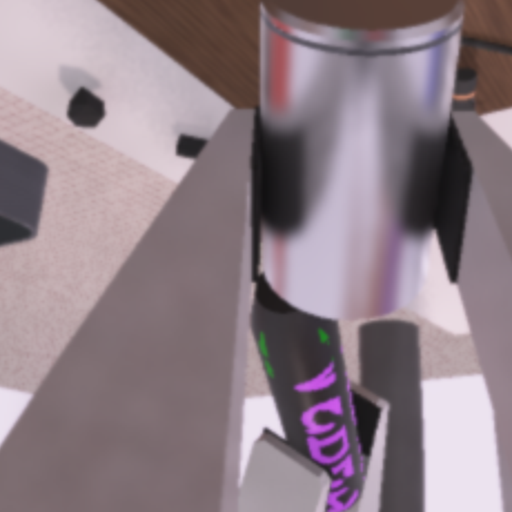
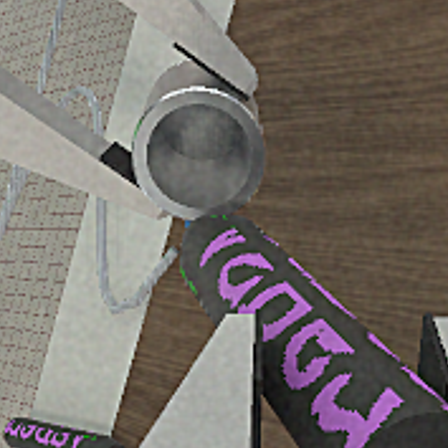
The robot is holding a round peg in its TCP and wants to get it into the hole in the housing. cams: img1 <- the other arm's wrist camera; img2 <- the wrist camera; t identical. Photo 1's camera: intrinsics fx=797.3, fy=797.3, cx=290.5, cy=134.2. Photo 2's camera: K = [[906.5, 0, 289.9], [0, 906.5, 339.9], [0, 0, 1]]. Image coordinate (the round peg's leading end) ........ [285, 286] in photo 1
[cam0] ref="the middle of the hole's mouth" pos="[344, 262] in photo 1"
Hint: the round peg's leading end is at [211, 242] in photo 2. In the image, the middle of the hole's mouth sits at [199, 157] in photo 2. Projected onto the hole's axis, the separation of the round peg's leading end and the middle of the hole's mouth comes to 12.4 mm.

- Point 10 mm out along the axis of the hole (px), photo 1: [341, 312]
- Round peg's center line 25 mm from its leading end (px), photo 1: [304, 365]
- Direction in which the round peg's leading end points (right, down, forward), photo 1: [-0.13, -0.71, -0.69]
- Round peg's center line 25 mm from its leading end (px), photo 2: [255, 294]
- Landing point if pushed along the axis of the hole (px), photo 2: [211, 221]
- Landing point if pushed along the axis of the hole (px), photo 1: [286, 225]
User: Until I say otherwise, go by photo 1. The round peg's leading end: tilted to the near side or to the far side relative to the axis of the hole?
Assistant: Near side
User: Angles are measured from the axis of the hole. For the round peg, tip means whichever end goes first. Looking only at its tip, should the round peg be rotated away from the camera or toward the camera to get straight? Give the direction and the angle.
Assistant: Away from the camera, 12°
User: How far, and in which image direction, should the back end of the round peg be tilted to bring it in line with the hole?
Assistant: 8° to the left
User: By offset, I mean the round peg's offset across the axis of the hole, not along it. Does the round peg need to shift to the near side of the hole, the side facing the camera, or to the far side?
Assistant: near
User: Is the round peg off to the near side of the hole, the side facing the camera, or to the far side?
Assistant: far
